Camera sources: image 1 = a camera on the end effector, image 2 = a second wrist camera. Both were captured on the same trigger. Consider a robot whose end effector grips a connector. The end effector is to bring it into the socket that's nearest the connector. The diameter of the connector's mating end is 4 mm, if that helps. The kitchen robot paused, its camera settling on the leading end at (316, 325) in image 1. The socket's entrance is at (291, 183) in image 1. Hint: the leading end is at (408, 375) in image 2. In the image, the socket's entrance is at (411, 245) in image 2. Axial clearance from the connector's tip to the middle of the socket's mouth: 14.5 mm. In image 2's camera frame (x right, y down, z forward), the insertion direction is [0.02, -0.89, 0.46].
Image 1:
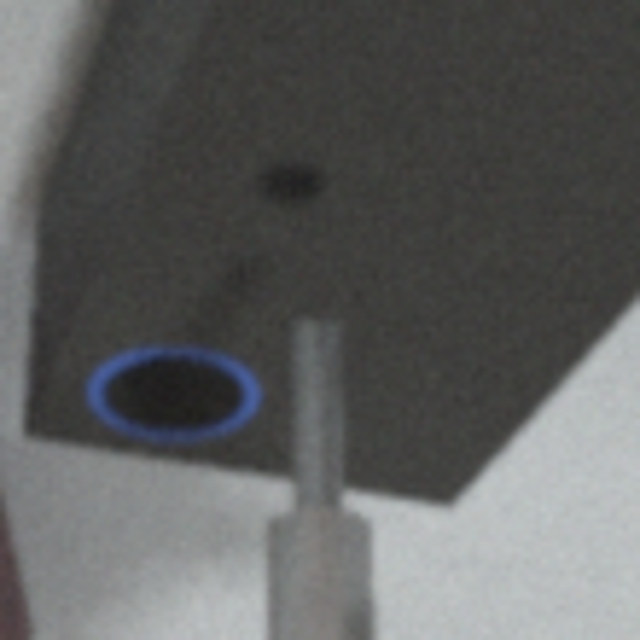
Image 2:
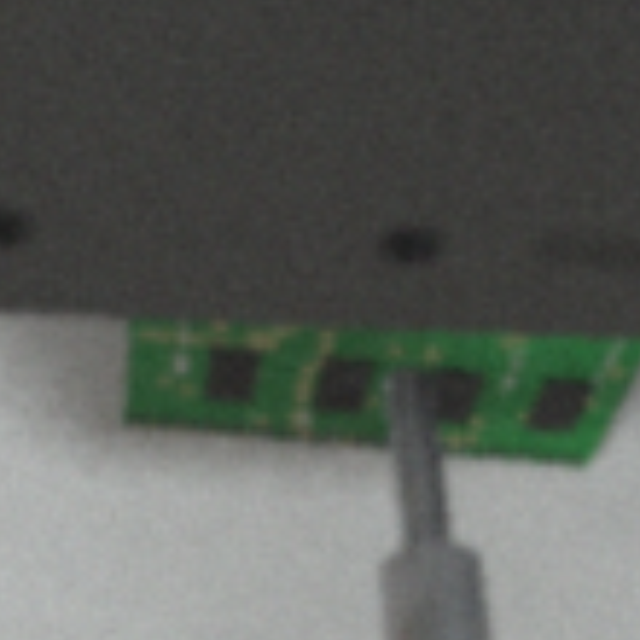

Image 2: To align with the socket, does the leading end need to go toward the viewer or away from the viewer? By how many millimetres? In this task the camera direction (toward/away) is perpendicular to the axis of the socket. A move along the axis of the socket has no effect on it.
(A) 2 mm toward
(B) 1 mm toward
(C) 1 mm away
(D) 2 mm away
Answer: D
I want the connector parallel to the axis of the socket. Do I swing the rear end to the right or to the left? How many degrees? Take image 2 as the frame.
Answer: left, 5 deg
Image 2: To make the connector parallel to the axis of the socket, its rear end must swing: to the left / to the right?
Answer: left
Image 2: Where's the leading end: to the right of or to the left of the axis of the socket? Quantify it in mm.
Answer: 0 mm
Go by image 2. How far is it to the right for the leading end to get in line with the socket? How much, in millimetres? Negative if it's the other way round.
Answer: 0
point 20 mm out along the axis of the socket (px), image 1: (295, 380)
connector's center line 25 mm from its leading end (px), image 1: (320, 612)
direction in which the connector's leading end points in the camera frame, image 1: [0.01, -0.92, 0.39]
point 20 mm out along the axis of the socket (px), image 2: (410, 443)
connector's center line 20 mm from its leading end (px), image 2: (432, 590)
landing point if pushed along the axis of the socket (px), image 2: (408, 232)
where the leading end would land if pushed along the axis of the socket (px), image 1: (312, 185)
